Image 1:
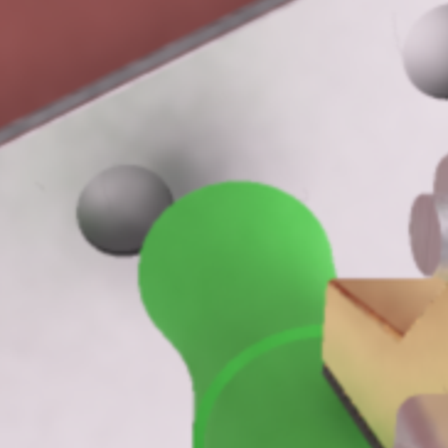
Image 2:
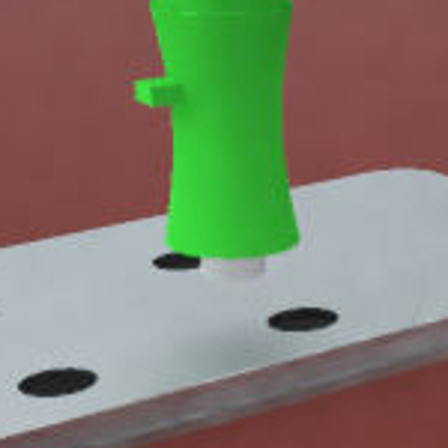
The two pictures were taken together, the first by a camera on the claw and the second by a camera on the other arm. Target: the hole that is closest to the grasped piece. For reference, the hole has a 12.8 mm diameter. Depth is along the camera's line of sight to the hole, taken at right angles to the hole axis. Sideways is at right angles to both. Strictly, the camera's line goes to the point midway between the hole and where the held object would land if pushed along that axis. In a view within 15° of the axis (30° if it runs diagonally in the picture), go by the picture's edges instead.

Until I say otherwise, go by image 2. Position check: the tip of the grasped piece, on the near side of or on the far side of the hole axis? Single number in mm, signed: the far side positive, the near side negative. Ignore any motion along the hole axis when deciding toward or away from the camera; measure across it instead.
2.5

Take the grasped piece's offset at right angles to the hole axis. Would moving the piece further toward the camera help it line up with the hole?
Yes

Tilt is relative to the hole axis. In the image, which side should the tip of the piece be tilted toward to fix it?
Right

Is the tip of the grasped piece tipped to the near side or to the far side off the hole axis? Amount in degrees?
0°

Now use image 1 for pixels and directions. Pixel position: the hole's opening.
(125, 211)

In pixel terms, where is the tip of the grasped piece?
(226, 254)

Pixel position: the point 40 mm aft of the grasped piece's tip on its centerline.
(305, 412)

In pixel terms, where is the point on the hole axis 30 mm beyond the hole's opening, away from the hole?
(172, 306)

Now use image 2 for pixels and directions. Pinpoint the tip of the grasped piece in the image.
(234, 272)

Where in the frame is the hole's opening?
(302, 319)

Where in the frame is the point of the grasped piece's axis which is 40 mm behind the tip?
(223, 39)

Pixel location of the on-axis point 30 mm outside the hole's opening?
(288, 152)

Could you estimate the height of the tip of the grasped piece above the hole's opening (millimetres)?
8.9 mm

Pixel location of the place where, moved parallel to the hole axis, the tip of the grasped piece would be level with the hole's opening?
(239, 319)

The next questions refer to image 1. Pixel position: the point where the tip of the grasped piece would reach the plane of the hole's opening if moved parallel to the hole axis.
(209, 229)

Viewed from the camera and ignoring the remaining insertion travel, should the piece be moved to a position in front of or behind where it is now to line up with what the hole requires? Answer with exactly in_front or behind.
in_front

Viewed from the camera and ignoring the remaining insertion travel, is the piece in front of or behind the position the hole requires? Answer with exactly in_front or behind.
behind
